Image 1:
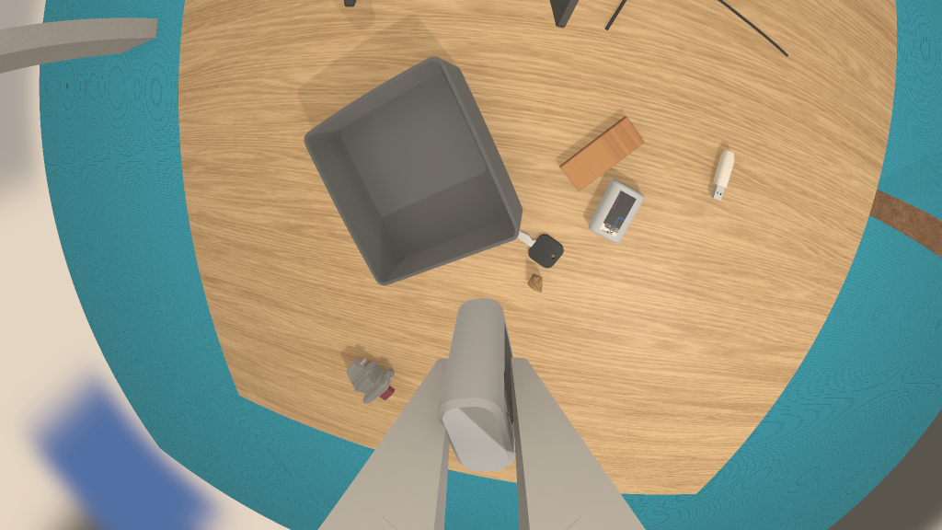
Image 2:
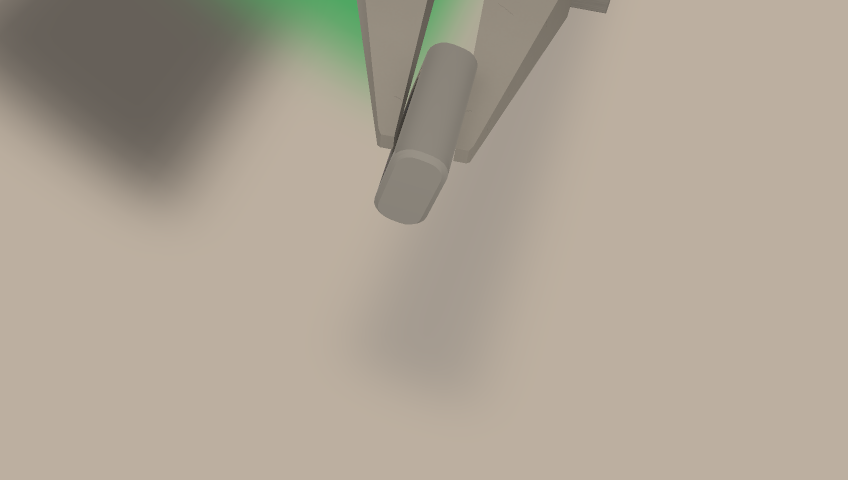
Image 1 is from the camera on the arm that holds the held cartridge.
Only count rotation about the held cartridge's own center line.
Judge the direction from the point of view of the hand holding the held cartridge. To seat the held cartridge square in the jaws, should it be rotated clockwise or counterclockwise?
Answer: clockwise
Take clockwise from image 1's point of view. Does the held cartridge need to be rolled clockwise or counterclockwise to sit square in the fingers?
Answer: clockwise
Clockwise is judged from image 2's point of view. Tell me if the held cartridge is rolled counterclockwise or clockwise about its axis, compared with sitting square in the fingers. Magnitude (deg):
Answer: 12 degrees clockwise
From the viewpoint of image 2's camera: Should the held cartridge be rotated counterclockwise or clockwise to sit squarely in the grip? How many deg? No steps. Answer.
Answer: 12 degrees counterclockwise
